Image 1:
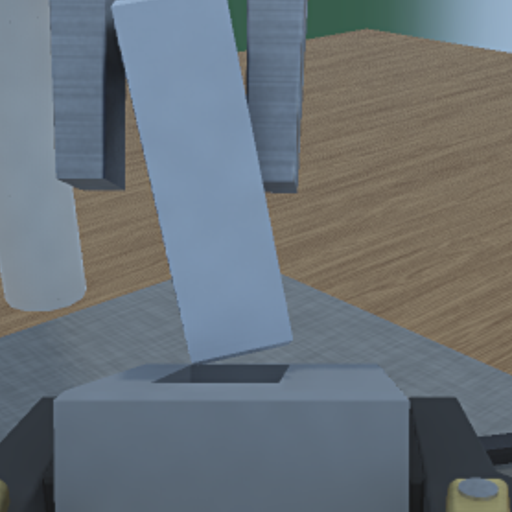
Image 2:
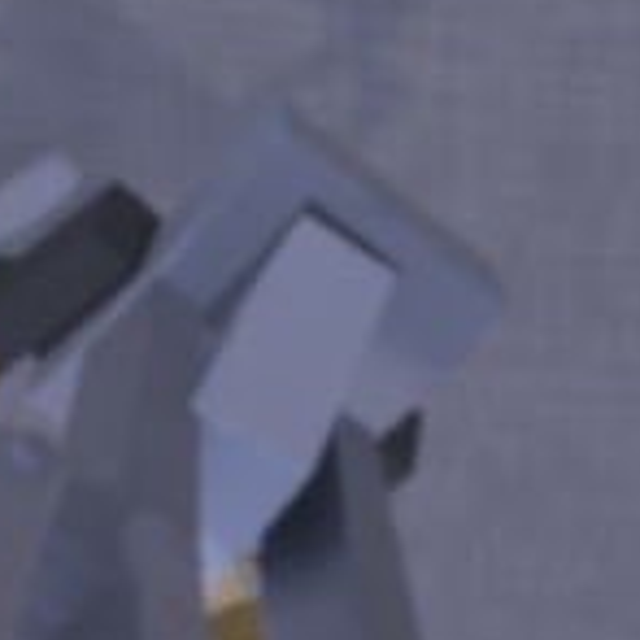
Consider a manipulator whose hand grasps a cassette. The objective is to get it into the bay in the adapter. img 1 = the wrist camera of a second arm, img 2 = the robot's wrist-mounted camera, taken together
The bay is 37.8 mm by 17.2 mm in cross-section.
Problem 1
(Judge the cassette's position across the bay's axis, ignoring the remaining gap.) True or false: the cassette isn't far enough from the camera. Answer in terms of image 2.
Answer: True
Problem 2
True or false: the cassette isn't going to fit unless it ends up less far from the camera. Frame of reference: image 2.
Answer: False
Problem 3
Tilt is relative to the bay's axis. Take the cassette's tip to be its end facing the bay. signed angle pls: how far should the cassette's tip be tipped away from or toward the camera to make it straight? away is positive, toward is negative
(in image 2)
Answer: +2°
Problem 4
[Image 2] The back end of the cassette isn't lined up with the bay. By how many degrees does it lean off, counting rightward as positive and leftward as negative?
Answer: -16°
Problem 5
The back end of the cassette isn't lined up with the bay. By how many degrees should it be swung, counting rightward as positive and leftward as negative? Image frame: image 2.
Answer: +16°
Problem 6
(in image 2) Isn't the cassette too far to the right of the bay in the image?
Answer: Yes
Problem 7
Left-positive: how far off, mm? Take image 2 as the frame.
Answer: -2.2 mm
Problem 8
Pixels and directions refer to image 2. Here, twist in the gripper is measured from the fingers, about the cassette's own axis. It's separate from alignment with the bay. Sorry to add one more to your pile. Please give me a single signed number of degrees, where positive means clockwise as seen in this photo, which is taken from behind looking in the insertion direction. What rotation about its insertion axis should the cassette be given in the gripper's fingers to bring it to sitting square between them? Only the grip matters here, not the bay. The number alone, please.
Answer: 11
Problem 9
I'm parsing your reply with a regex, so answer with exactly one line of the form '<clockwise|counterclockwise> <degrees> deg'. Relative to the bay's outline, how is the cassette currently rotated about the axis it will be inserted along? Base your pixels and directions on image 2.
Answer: counterclockwise 10 deg
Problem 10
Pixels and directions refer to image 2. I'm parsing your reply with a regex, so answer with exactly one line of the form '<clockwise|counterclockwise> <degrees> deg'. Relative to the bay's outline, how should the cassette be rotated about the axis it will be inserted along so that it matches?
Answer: clockwise 10 deg
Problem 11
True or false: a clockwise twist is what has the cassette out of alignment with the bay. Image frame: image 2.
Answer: False
